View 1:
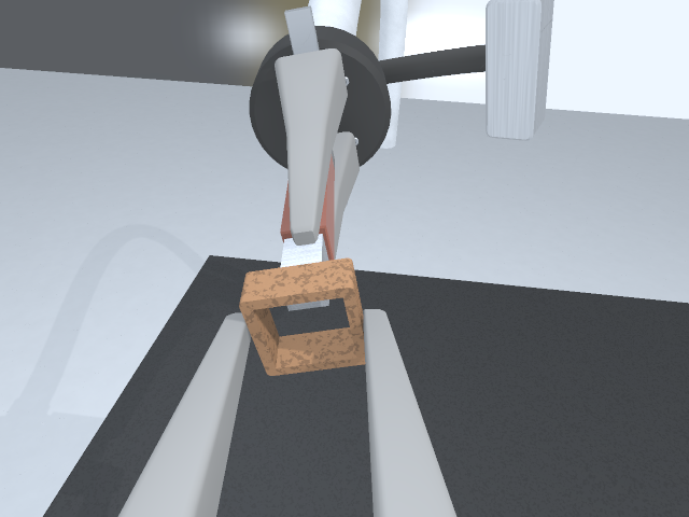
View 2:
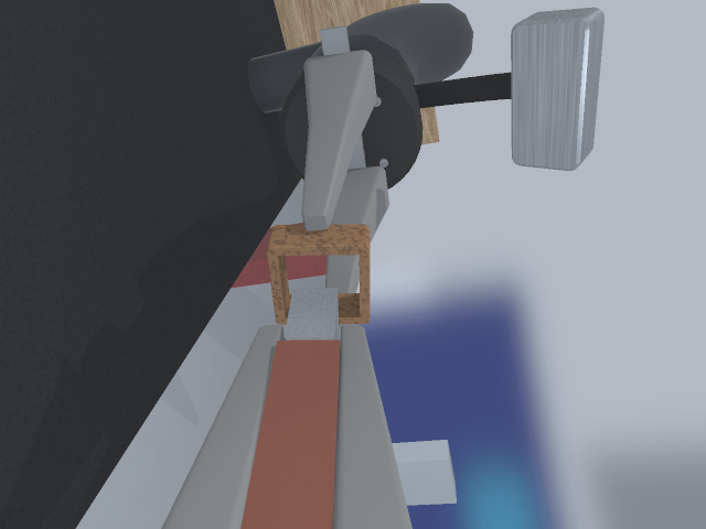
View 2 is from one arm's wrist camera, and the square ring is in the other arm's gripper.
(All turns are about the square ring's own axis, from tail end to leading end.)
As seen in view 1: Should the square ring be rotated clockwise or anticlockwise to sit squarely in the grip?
Clockwise
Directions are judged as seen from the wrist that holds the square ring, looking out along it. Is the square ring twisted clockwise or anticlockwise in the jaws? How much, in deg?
Anticlockwise, 8°
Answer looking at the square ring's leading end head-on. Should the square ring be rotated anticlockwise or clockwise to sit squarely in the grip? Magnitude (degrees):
Anticlockwise, 8°
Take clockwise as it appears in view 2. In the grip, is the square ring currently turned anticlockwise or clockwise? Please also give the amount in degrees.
Clockwise, 8°
